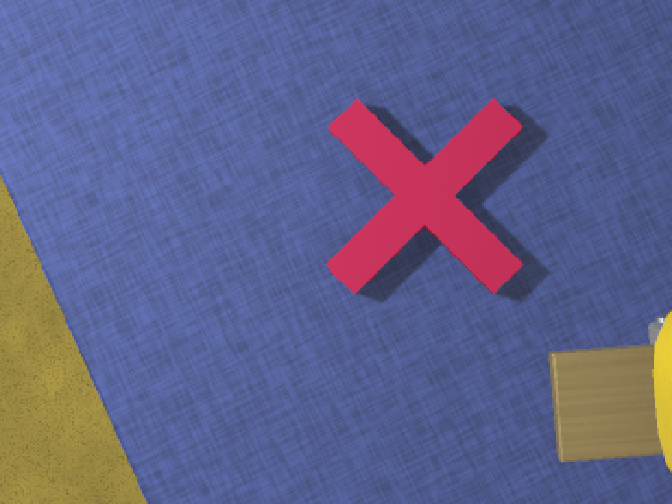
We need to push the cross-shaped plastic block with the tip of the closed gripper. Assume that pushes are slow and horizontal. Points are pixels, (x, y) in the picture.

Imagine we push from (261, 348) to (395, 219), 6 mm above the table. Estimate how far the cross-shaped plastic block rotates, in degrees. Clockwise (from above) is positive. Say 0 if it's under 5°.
0
